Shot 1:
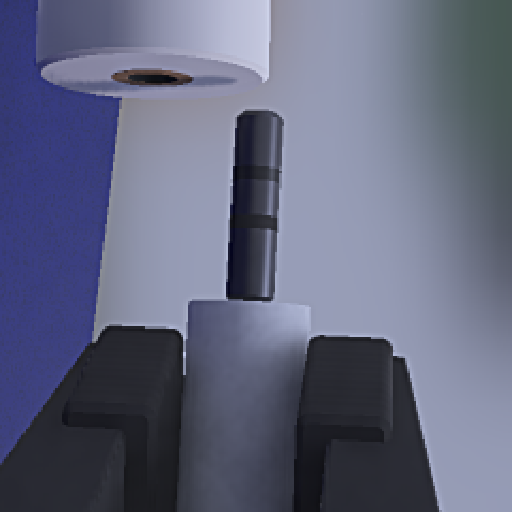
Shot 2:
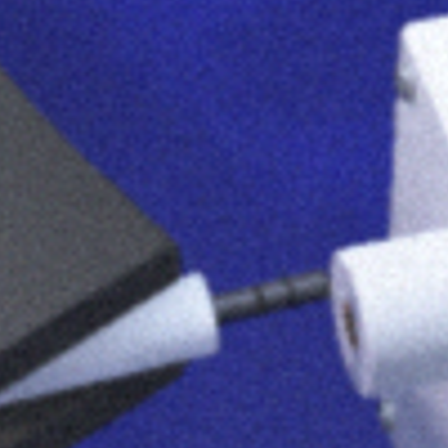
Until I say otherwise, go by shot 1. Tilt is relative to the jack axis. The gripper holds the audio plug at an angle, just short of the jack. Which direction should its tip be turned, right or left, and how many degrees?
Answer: Left, 2 degrees

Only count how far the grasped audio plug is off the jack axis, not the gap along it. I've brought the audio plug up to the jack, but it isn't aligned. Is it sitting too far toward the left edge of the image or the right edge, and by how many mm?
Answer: The right edge, 7.9 mm

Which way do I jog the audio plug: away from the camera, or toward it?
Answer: away

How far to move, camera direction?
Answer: 0.9 mm away from the camera.

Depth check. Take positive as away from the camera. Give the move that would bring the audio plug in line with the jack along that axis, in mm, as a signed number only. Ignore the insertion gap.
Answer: +0.9
